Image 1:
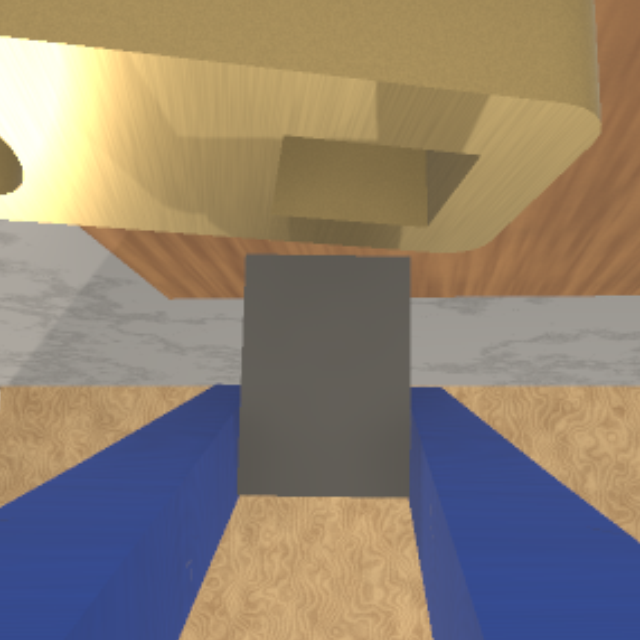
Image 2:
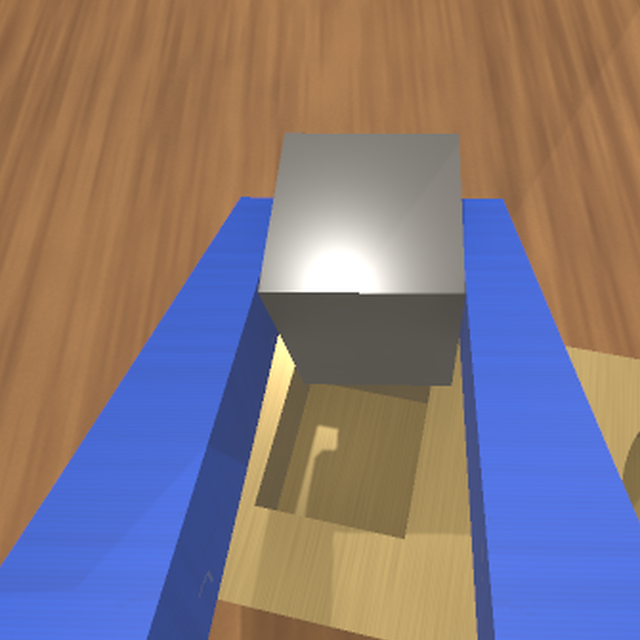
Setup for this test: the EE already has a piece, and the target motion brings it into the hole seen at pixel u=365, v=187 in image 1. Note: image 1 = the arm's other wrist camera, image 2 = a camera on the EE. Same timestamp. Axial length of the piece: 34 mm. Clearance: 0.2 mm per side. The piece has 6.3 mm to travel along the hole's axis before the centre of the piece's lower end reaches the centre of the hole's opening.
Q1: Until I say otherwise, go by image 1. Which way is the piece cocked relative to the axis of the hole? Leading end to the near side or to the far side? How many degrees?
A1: 3° to the near side
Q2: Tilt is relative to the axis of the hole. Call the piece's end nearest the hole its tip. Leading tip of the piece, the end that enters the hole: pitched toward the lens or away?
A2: Toward the lens
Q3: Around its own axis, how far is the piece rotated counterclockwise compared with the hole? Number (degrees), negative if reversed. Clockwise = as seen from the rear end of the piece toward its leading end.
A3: 10
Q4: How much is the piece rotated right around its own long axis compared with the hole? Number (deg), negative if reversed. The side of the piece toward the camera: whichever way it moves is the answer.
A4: -10
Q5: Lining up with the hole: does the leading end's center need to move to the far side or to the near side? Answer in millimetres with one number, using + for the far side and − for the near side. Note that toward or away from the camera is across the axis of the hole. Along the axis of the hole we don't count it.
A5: -19
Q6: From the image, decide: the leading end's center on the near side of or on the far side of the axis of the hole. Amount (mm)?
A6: 19 mm to the far side
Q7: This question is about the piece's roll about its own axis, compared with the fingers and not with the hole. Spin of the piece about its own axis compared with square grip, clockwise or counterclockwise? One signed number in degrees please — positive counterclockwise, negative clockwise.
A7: 0
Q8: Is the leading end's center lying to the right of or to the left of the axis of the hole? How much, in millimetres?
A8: 5 mm left
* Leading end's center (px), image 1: [331, 276]
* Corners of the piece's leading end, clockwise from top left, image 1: [245, 254], [410, 256], [400, 293], [266, 291]
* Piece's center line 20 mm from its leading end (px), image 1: [328, 400]
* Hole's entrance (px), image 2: [347, 441]
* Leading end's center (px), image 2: [380, 316]
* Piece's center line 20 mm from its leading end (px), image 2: [373, 260]
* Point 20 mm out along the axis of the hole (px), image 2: [332, 416]
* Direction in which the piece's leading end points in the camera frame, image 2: [0.01, 0.56, 0.83]
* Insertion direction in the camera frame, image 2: [0.02, 0.51, 0.86]
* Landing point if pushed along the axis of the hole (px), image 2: [382, 328]
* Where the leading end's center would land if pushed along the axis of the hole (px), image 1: [331, 238]
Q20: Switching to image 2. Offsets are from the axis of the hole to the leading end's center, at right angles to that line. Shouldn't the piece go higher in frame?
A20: No
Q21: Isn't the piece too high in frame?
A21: Yes
